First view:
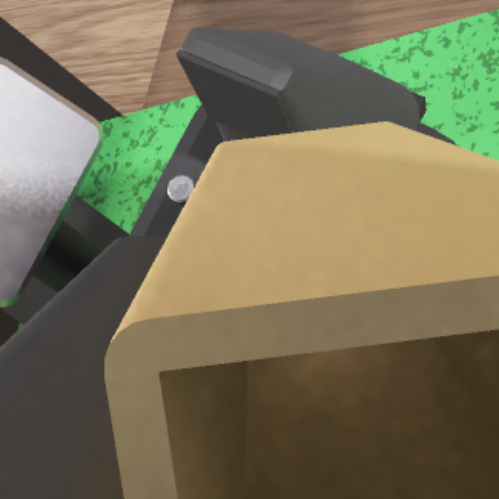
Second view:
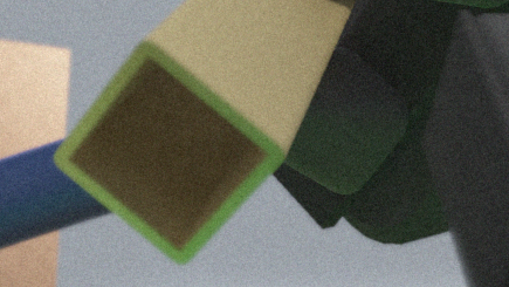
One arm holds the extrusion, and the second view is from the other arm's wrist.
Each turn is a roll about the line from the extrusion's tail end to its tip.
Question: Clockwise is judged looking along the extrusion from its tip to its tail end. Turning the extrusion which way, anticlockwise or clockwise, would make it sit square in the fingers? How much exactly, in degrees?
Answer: 7° anticlockwise
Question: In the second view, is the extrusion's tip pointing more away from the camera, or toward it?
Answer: toward
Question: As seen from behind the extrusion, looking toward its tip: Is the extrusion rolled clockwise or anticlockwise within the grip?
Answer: anticlockwise
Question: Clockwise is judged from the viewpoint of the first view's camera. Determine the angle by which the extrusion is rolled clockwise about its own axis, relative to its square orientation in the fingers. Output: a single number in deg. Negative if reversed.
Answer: -7
